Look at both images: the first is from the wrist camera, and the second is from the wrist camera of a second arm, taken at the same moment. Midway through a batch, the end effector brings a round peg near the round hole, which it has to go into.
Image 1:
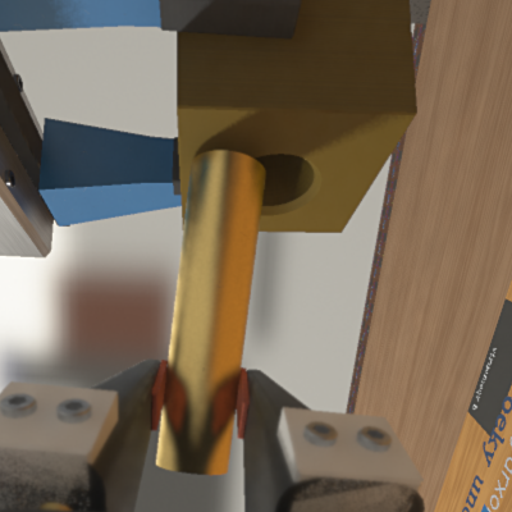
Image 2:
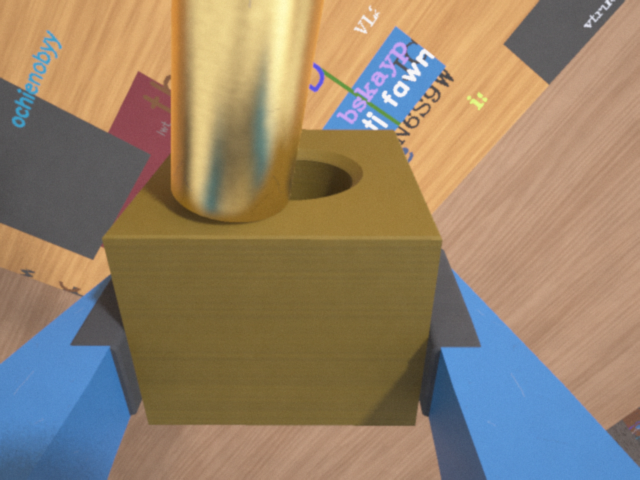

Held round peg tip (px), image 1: (228, 171)
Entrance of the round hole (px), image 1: (272, 188)
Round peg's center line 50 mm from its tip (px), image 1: (205, 358)
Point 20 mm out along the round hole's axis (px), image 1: (274, 253)
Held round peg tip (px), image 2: (231, 187)
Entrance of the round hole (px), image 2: (293, 171)
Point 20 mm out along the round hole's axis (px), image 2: (290, 66)
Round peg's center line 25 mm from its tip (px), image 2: (245, 38)
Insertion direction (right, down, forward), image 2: [0.00, 0.87, 0.49]
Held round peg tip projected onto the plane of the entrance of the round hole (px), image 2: (233, 200)
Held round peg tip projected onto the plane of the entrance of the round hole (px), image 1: (228, 163)
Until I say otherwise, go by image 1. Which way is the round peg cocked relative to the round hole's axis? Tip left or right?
Right
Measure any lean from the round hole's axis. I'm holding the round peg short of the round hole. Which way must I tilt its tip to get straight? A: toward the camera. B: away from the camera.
B
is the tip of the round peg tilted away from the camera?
no
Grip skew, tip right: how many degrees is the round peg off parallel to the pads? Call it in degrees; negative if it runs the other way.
2
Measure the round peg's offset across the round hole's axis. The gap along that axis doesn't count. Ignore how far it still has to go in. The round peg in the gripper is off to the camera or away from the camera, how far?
To the camera, 11.7 mm.
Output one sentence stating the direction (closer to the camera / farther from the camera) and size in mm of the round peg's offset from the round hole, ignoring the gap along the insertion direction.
The round peg is 11.7 mm closer to the camera.
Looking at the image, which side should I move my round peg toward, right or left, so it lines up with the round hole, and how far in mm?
Right, 12.2 mm
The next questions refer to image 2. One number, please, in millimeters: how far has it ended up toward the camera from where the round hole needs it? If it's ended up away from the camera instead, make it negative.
+12.5 mm
